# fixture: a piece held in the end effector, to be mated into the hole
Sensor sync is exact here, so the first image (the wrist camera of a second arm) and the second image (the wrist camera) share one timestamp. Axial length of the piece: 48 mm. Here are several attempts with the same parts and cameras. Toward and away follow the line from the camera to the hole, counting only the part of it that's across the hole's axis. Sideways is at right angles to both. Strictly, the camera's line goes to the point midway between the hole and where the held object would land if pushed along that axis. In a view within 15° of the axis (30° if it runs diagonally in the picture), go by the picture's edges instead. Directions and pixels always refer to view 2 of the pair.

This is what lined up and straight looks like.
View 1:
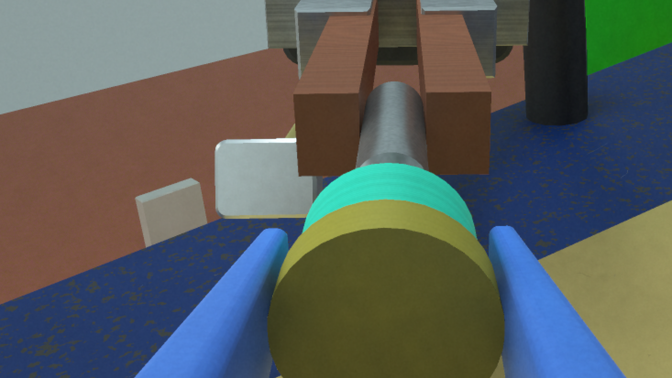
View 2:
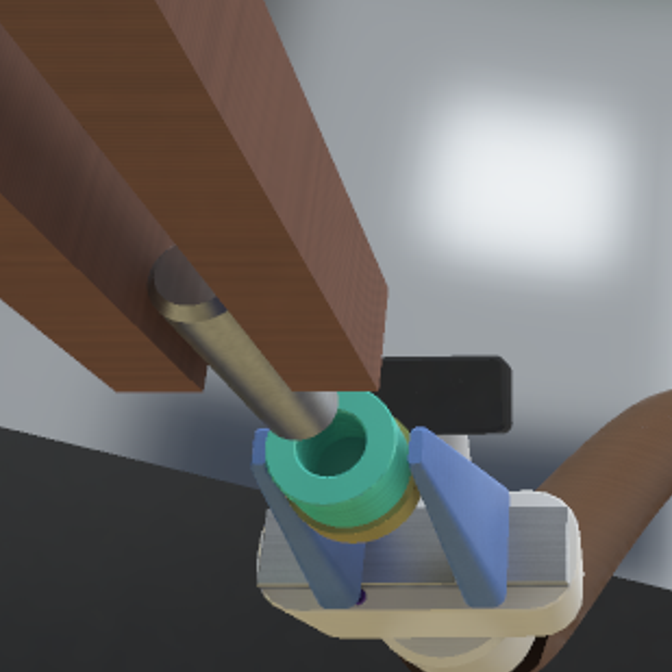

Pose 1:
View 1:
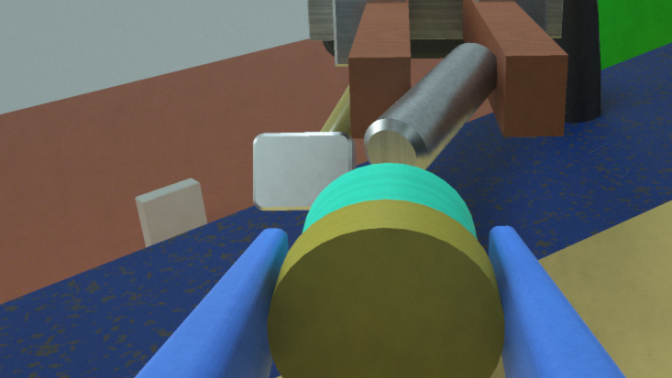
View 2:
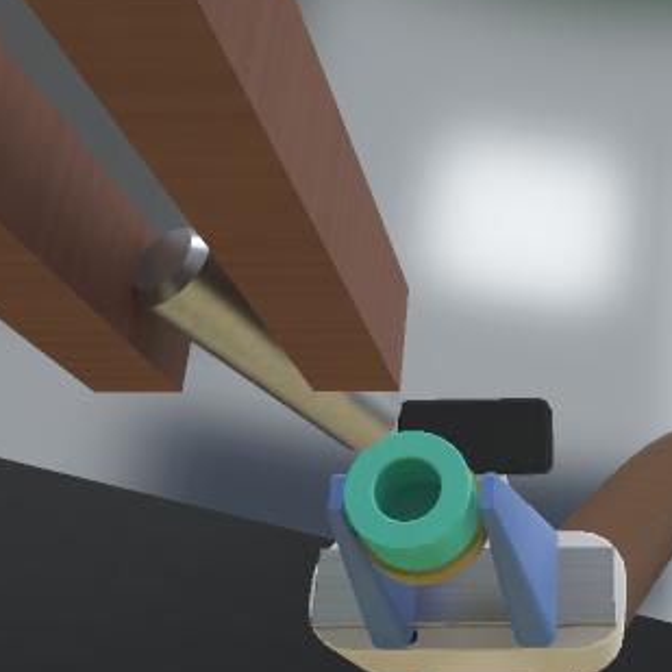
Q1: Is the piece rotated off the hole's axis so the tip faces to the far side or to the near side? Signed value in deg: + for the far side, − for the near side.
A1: -19
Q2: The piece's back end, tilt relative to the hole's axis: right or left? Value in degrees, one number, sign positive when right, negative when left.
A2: -17
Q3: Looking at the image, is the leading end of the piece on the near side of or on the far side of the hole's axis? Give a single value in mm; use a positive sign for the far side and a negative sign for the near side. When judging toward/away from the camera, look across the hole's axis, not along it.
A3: 1.8
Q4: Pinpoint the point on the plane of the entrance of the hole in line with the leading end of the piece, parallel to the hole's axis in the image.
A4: [408, 478]
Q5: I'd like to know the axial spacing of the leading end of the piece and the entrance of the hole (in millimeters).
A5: 30.6 mm

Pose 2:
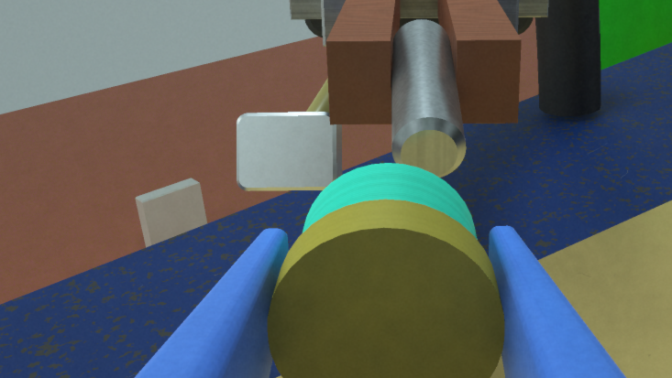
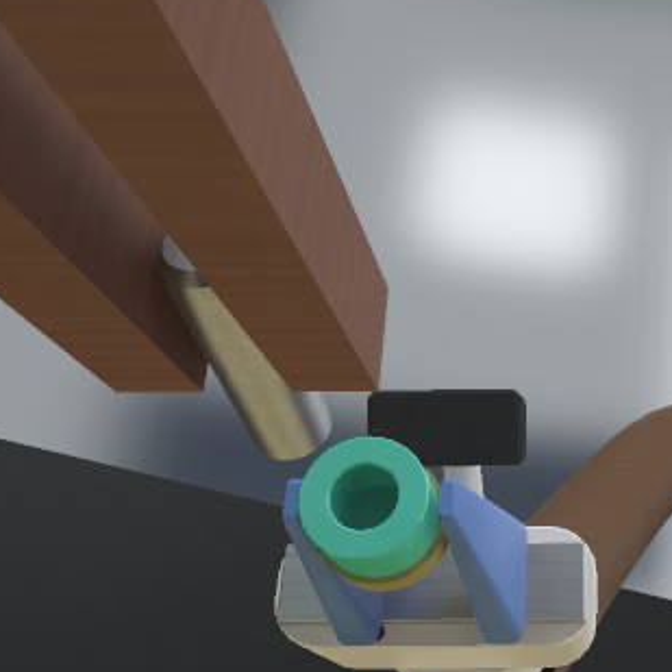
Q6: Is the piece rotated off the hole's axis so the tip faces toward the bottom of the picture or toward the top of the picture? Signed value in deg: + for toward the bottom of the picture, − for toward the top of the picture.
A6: 12
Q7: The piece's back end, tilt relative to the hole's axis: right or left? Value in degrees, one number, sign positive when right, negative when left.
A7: 0
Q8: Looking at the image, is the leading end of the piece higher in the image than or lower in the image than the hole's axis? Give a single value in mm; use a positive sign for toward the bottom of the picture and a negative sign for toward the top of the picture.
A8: -4.4
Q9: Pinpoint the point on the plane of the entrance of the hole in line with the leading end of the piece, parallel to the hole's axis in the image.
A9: [331, 475]
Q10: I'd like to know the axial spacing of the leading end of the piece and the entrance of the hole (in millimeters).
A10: 25.2 mm

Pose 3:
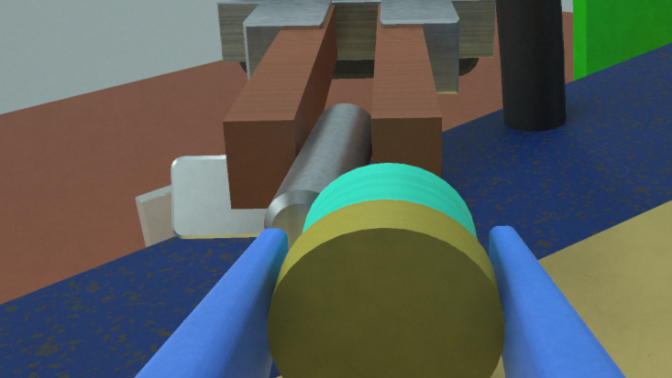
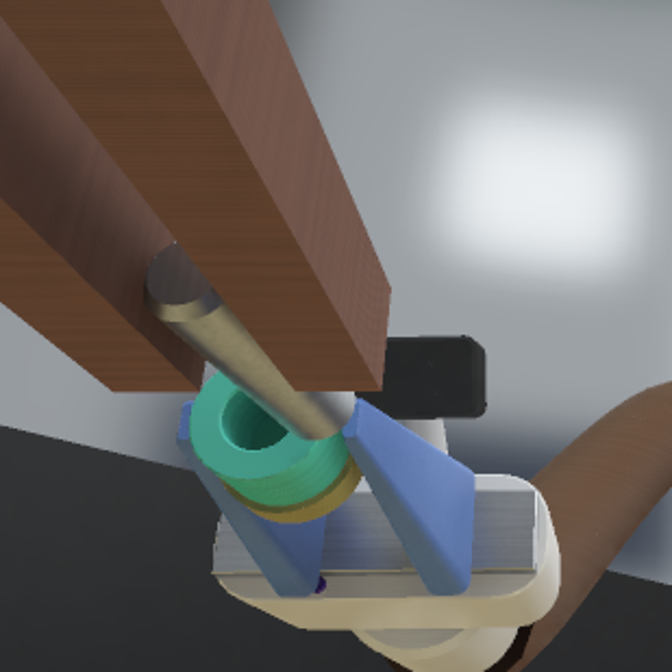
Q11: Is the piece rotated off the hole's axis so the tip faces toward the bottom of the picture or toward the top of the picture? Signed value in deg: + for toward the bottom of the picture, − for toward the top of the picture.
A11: 0
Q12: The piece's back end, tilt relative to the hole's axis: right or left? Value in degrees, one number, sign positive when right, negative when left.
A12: -5
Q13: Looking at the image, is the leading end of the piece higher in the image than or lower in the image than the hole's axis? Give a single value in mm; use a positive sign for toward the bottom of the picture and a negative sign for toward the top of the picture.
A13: 1.3
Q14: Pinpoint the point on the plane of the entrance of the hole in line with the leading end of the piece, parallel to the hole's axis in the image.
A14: [331, 420]
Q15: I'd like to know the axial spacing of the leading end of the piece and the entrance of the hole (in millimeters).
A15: 5.9 mm

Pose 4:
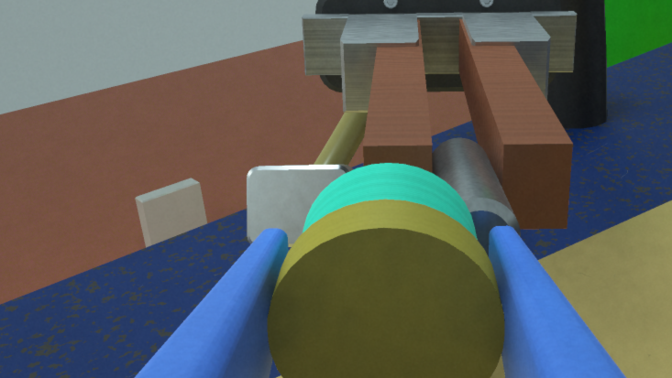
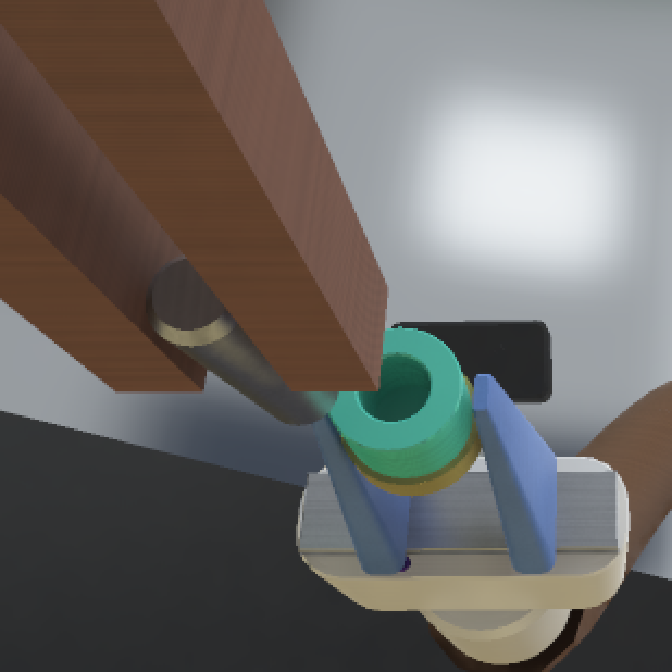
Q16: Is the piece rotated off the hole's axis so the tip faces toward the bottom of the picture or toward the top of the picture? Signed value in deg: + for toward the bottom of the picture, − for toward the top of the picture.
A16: -8
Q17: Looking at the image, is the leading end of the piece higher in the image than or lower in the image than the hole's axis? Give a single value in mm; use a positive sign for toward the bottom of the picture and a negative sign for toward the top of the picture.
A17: 4.1
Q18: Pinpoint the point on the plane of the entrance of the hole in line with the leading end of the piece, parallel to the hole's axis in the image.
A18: [315, 406]
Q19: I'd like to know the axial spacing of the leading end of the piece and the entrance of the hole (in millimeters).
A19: 6.9 mm
